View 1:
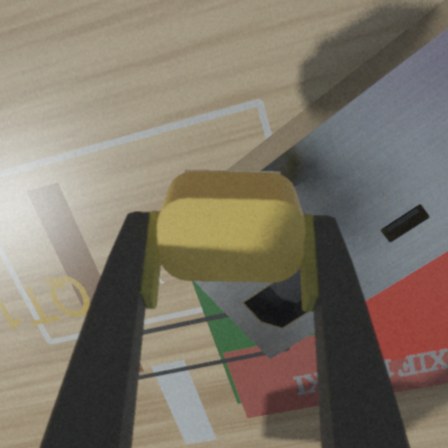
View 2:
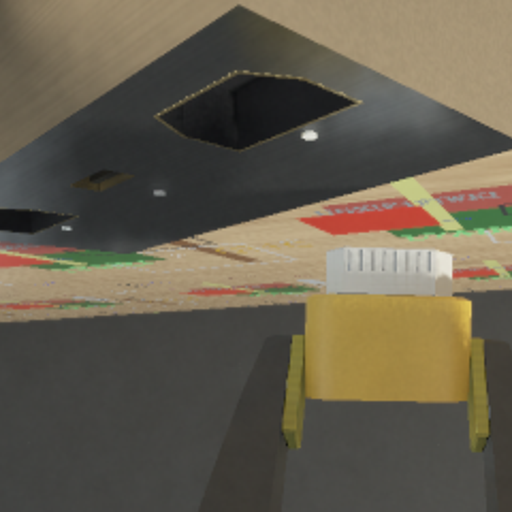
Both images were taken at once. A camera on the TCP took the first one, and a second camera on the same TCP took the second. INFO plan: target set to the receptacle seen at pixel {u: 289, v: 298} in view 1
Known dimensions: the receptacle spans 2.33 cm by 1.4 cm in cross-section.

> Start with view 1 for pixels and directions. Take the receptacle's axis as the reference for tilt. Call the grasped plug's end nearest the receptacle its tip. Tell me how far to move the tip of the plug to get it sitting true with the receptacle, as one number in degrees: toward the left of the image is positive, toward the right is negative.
-4°

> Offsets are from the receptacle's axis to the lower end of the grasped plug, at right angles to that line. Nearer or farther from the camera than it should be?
nearer

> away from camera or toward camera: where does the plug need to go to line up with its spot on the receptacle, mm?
away from camera, 36 mm

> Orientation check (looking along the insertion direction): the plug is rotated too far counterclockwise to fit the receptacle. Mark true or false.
False

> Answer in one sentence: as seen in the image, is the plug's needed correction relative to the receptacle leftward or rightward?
Its needed correction is rightward.
